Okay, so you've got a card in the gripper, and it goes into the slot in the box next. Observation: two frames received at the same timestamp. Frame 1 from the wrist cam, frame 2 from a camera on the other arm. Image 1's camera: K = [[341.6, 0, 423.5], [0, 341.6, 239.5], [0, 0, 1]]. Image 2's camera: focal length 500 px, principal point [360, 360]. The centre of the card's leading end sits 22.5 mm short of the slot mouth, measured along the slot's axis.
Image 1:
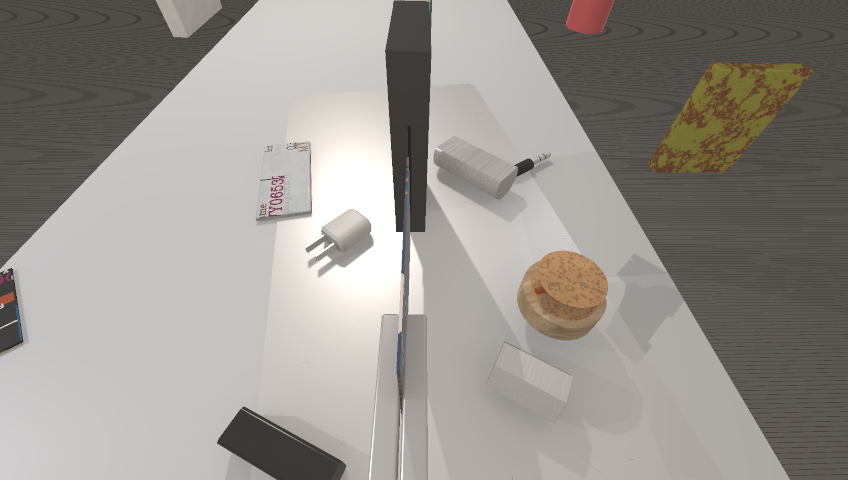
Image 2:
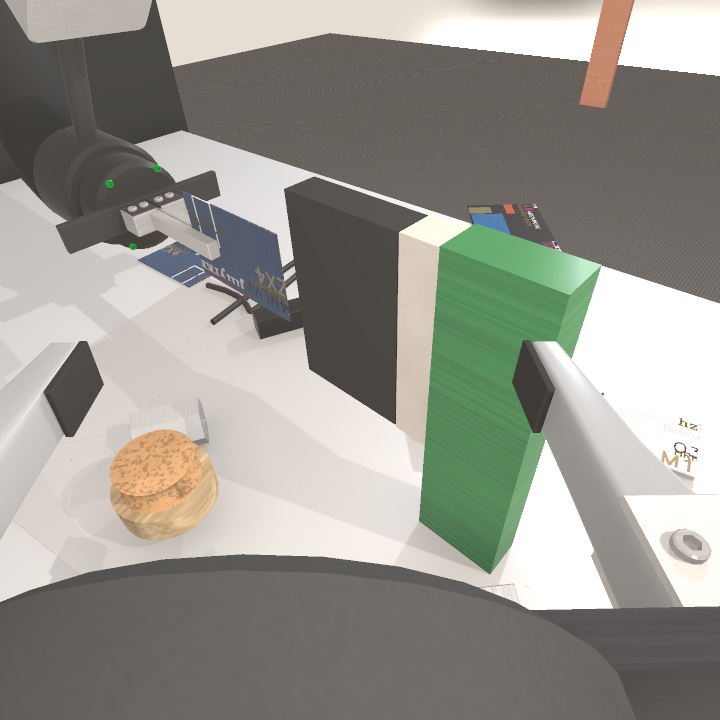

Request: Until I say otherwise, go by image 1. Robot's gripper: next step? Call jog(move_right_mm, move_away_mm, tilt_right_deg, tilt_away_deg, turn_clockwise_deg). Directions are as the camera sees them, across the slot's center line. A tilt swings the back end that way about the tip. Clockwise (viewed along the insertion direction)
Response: jog(0.0, 0.0, 0, 0, 0)
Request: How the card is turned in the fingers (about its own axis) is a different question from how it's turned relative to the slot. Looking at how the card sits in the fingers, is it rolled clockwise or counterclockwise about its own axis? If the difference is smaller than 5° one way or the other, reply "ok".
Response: ok
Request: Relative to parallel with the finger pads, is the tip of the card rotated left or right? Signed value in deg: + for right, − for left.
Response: 0
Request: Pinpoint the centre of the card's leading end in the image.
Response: [408, 205]
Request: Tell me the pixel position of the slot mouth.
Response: [409, 174]
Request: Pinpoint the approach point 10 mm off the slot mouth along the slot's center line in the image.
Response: [409, 187]
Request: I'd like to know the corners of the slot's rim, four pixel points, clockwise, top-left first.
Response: [407, 127], [410, 127], [411, 211], [409, 211]
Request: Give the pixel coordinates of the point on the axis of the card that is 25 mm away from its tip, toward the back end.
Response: [407, 246]
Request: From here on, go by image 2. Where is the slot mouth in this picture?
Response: [312, 296]
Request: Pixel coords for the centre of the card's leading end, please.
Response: [284, 281]
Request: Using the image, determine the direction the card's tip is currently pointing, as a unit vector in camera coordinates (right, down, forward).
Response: [0.73, 0.43, -0.53]
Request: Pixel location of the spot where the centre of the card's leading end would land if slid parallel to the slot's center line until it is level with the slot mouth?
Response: [312, 296]
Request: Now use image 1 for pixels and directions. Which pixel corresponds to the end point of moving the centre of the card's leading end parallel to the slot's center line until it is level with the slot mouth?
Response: [409, 174]
